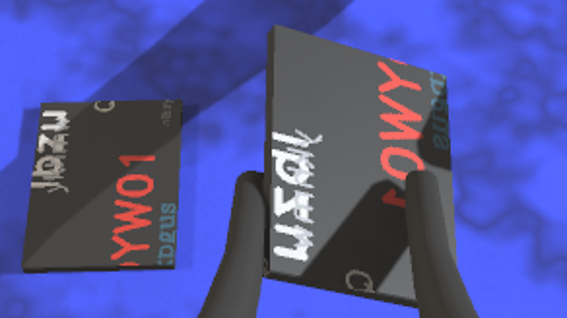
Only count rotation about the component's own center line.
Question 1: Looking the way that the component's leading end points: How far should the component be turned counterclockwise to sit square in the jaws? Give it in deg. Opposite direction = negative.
28
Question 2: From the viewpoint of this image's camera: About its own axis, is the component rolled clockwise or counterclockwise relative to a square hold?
clockwise
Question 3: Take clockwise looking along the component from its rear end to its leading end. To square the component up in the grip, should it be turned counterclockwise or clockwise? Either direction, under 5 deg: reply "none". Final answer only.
counterclockwise
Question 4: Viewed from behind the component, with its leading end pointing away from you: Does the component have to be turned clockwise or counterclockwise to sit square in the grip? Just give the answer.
counterclockwise
